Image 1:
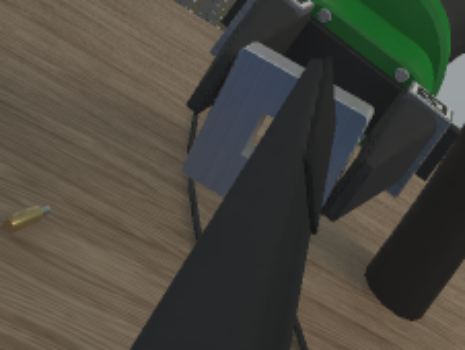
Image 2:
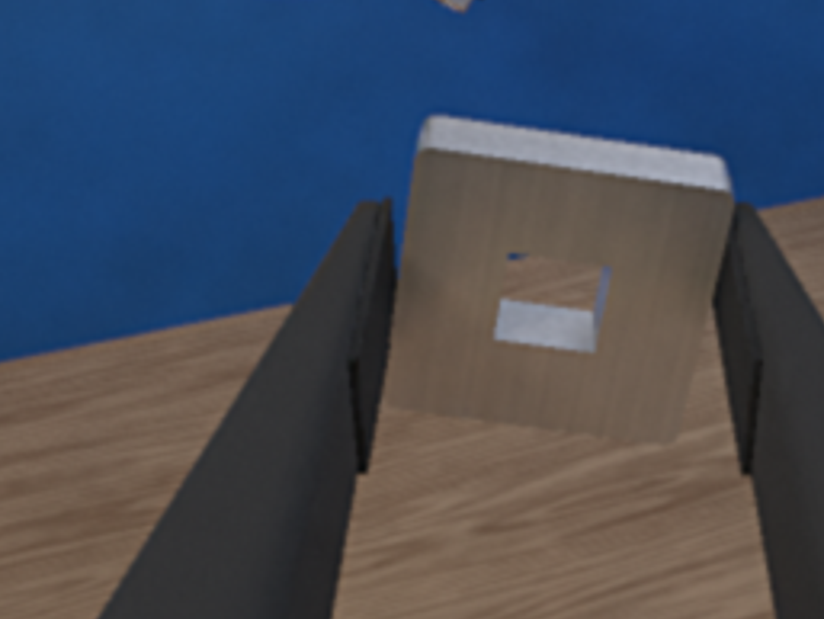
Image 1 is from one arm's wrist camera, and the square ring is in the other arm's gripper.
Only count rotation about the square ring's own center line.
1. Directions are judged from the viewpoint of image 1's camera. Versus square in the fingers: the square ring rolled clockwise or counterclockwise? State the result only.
counterclockwise
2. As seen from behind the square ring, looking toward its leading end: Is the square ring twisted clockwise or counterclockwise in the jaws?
clockwise
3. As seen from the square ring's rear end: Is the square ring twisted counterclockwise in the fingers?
no
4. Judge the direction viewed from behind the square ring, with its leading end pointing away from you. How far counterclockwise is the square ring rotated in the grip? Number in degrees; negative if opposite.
-8.8
